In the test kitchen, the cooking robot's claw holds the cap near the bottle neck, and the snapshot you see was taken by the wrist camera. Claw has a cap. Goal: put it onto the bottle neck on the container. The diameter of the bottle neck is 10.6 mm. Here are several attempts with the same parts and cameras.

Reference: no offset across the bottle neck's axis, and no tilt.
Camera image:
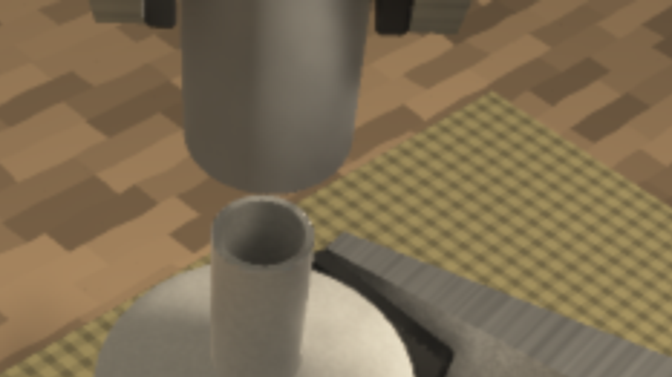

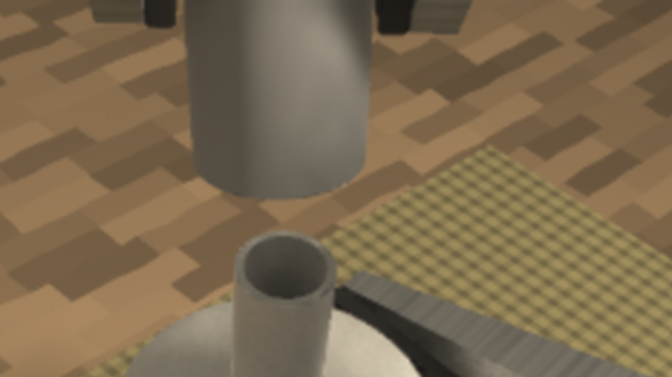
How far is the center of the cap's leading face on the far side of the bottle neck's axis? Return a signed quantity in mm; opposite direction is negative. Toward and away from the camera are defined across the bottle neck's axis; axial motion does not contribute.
-2
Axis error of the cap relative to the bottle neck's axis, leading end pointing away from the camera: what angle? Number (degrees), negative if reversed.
-14
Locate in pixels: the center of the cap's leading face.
(278, 160)
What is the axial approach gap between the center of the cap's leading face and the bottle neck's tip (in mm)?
14 mm

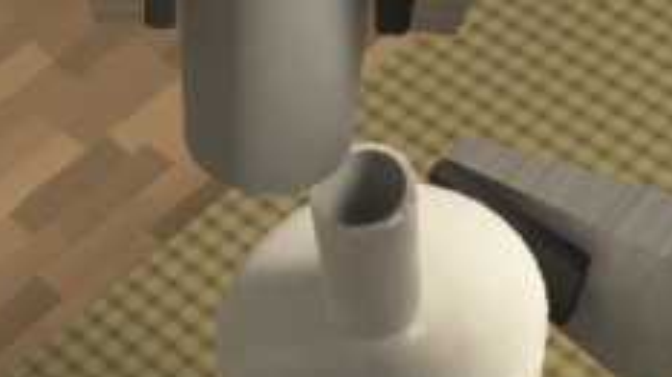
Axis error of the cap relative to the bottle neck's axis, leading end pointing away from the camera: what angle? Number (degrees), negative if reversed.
-7
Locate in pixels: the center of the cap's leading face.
(268, 134)
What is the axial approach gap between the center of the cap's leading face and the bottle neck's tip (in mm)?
9 mm
